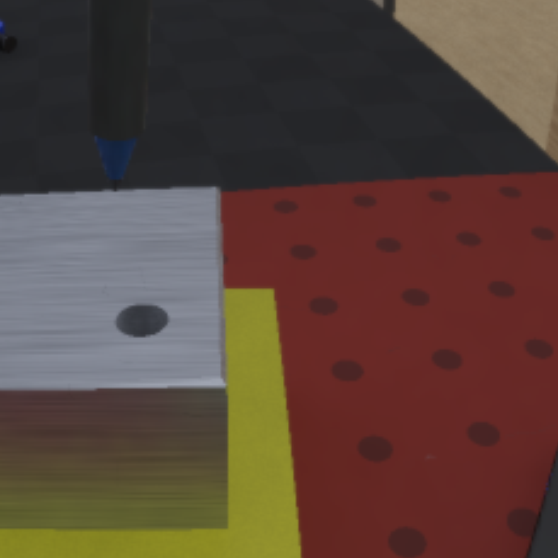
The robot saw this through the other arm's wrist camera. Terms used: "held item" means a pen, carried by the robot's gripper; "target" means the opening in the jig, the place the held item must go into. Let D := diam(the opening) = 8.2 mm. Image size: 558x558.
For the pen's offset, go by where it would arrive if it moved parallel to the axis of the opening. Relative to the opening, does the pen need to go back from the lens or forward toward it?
Back from the lens, 2.2 mm.

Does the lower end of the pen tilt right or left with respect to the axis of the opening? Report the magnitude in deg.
6° left

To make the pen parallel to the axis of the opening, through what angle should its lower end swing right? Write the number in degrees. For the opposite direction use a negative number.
6

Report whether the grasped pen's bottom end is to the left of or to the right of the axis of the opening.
Left

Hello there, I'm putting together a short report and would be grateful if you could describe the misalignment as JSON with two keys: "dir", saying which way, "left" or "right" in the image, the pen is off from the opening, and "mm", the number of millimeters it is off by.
{"dir": "left", "mm": 2.0}

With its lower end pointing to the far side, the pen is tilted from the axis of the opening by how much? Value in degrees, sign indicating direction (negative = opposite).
7

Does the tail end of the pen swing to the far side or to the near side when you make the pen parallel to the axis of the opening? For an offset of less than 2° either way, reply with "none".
Far side

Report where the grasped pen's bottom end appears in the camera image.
[114, 190]

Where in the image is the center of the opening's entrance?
[141, 320]

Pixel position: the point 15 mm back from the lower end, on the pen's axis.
[117, 93]

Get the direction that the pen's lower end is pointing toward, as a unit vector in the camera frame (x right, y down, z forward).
[-0.06, 0.71, 0.71]

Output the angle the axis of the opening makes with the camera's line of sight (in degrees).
52

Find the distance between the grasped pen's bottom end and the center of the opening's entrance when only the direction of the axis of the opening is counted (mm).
24.2

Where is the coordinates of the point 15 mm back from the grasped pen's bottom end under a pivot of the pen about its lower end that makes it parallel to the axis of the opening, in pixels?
[104, 87]

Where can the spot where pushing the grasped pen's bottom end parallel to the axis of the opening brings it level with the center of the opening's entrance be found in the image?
[129, 330]
